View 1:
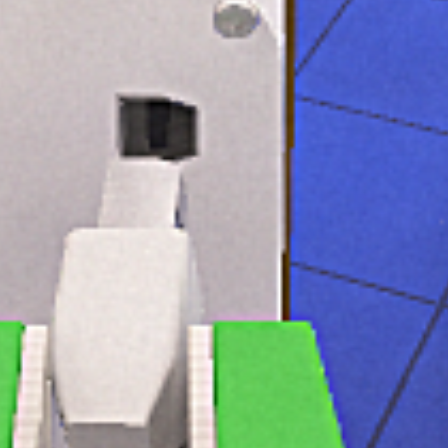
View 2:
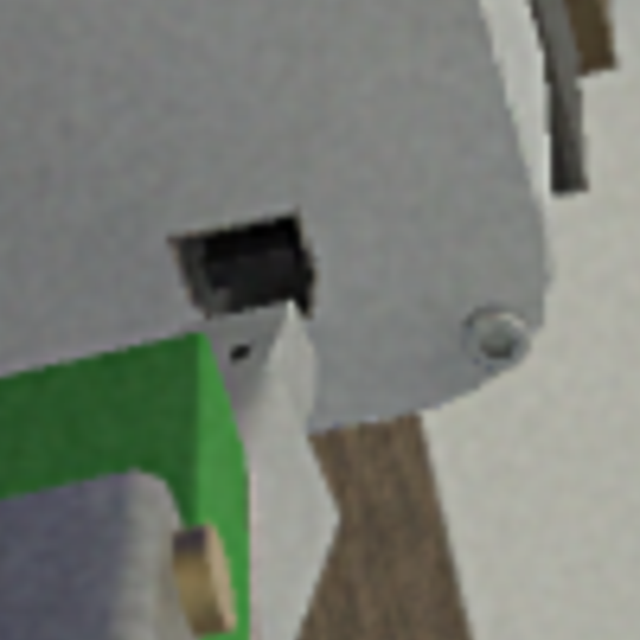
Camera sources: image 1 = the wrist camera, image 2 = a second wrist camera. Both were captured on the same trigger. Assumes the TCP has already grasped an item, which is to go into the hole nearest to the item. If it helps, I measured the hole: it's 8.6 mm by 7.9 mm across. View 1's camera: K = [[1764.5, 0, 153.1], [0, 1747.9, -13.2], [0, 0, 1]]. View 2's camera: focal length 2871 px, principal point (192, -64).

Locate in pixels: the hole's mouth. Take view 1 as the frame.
(157, 131)
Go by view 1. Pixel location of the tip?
(150, 182)
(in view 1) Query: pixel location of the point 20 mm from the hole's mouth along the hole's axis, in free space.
(151, 248)
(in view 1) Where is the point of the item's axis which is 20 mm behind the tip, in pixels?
(127, 335)
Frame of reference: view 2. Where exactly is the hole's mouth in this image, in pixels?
(250, 275)
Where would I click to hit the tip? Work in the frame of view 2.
(257, 358)
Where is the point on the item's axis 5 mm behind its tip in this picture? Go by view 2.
(238, 400)
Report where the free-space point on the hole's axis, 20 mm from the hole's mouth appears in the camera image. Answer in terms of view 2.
(228, 450)
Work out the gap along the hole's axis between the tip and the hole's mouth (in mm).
11.0
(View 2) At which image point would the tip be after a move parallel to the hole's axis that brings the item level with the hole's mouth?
(267, 266)
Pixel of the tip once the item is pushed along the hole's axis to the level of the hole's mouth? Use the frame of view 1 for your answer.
(153, 120)
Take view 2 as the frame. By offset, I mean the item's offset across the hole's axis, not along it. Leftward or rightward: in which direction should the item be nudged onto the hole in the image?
Leftward
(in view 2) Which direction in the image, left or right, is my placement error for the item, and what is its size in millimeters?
Right, 1.1 mm
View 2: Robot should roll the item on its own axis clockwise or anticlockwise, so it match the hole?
clockwise
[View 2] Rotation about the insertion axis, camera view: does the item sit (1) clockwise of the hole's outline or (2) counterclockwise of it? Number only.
2
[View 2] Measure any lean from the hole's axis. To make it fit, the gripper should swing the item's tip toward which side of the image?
Left
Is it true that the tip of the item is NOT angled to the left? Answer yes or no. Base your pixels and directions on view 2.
yes
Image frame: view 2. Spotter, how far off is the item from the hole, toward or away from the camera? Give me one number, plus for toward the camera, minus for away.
+0.9 mm
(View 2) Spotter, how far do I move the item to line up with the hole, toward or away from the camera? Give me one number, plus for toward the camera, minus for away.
-0.9 mm
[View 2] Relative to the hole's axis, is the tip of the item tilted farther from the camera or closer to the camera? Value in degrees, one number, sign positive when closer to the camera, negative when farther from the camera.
-1
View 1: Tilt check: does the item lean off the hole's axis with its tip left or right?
right
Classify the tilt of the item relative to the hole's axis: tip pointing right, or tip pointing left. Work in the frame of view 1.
right
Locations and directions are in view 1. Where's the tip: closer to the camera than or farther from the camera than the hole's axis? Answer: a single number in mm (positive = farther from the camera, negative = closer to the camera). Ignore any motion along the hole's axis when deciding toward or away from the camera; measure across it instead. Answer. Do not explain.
-1.3
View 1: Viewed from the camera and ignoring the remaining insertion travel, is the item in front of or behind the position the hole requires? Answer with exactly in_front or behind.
in_front
